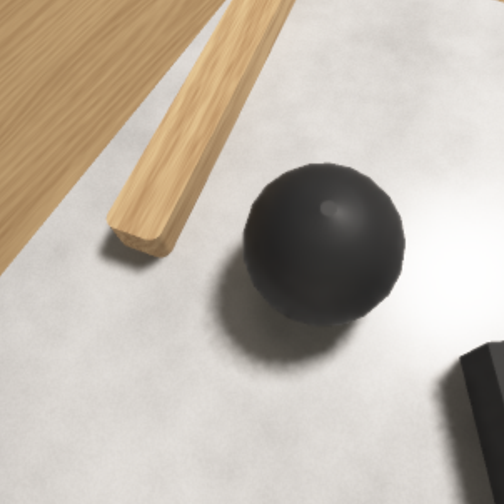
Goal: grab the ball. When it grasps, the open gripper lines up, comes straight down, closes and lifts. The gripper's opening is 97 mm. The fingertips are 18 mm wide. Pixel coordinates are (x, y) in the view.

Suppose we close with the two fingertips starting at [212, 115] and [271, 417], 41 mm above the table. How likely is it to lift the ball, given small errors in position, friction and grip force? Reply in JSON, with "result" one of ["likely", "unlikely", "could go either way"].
{"result": "unlikely"}
